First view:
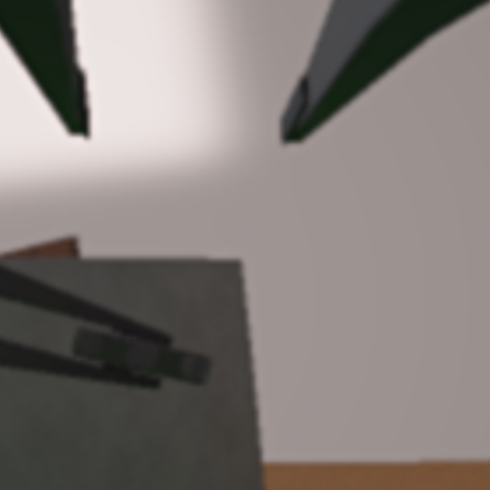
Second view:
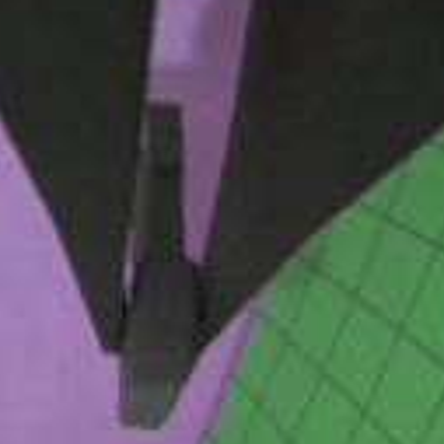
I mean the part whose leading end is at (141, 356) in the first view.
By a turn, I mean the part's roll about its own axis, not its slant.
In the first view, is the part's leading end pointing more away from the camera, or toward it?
Toward
